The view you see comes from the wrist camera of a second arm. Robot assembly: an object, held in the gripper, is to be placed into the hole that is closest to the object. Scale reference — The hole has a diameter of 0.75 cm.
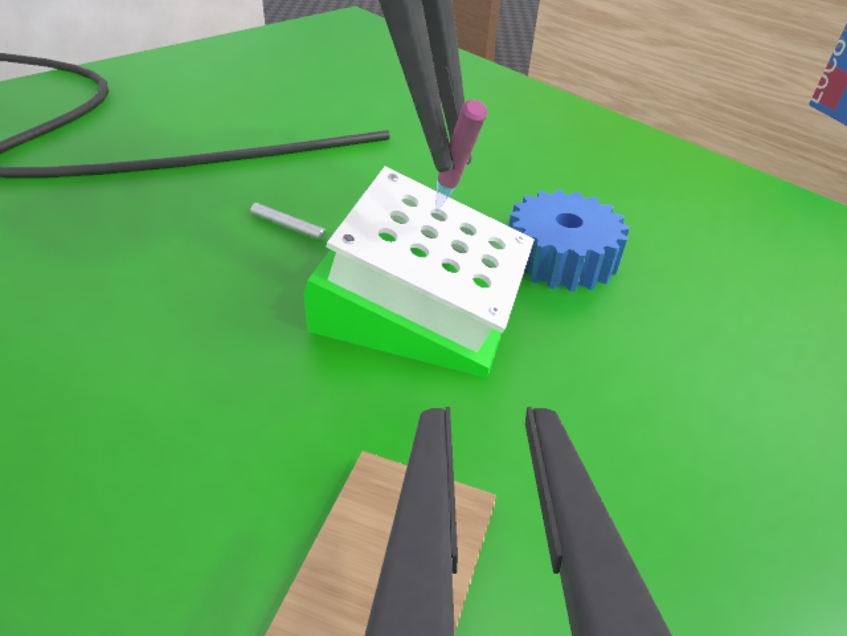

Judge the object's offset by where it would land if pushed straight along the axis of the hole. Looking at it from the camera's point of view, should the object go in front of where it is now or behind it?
behind
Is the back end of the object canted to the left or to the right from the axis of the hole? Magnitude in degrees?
Left, 1.4 degrees
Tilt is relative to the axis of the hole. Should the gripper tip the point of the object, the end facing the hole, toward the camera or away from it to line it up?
Toward the camera
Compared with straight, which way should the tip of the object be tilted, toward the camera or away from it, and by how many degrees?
Toward the camera, 20.5°
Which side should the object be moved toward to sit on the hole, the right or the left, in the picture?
right
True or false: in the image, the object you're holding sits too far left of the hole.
True
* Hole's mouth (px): (429, 231)
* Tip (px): (436, 209)
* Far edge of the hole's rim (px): (431, 226)
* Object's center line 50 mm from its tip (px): (472, 116)
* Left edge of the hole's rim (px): (420, 227)
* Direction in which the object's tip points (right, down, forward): [-0.19, 0.39, 0.90]
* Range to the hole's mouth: 24.0 cm
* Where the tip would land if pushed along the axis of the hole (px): (425, 234)
